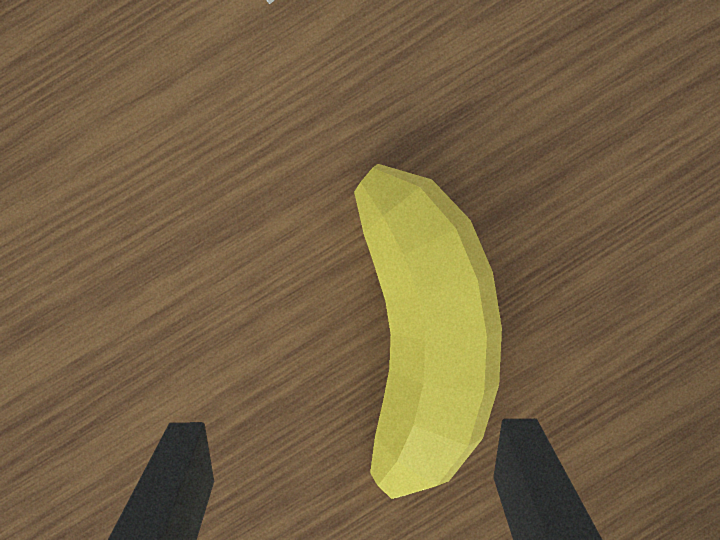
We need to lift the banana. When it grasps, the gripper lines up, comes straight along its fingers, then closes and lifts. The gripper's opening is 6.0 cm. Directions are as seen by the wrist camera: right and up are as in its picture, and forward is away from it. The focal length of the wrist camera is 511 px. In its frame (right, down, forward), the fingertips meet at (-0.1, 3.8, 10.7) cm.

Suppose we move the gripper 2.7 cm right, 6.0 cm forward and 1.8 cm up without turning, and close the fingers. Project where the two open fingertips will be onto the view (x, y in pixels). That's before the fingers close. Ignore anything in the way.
(346, 333) and (530, 331)

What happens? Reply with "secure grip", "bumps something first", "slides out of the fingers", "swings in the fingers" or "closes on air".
secure grip

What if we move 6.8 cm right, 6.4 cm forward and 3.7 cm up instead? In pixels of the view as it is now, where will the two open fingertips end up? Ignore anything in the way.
(469, 274) and (648, 273)

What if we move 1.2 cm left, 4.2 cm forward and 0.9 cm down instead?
(209, 432) and (415, 430)

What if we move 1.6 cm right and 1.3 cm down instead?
(286, 516) and (573, 512)

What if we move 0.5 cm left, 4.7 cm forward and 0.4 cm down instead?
(239, 409) and (438, 407)
